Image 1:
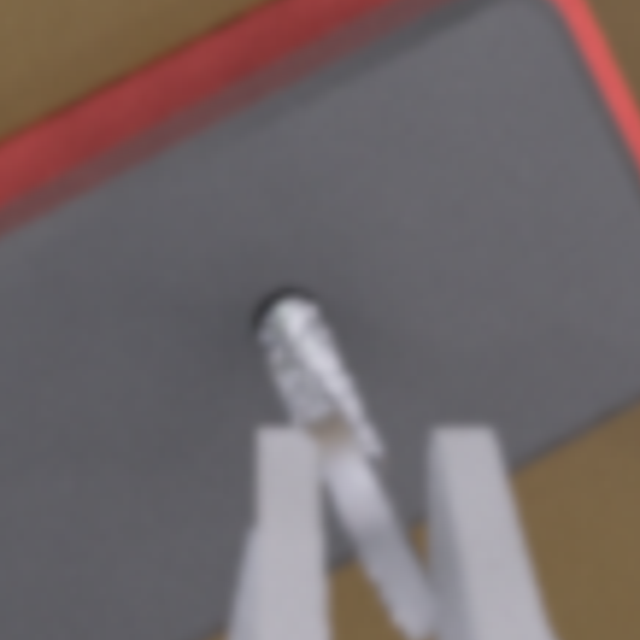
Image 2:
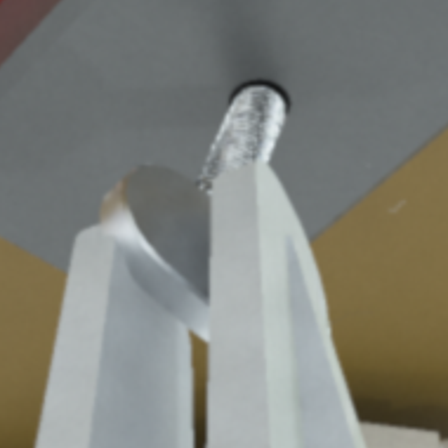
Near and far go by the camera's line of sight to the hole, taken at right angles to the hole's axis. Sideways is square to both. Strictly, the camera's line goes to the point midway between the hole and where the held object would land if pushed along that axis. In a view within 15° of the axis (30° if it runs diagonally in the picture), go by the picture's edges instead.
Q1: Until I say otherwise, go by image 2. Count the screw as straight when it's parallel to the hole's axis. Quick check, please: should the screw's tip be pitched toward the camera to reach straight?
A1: Yes

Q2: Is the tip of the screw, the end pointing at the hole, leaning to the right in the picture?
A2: Yes

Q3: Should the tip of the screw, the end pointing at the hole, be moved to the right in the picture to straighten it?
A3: No

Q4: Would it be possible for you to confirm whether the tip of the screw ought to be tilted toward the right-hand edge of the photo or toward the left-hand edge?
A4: It ought to be tilted toward the left-hand edge.
